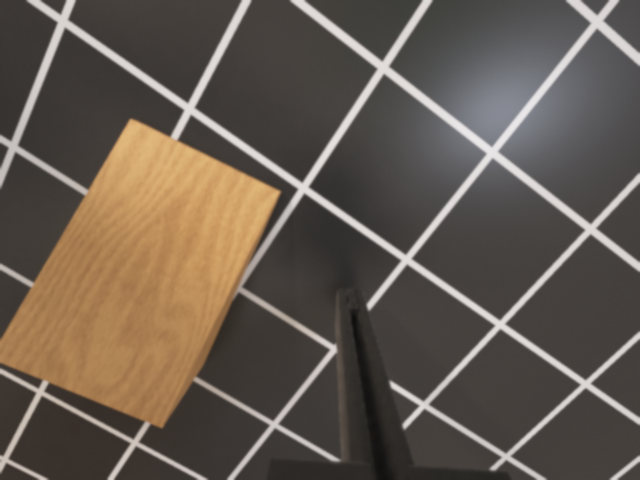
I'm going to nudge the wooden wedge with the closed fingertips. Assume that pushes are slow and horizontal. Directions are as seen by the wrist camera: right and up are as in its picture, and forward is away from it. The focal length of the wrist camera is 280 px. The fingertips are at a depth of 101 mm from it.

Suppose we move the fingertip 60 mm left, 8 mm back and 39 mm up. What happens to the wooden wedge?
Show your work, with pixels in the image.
The push goes from (348, 308) to (170, 196).
In the image, it goes mostly left.
The center of mass is at (147, 290). Projected to the push's height, it's at (151, 287).
The push's line passes above the center of mass.
Pushing left, above the center of mass, turns it counterclockwise.
Answer: It slides, and turns counterclockwise by about 40° (seen from above).

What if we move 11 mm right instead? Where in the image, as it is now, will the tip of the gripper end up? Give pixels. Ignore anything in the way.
(378, 308)
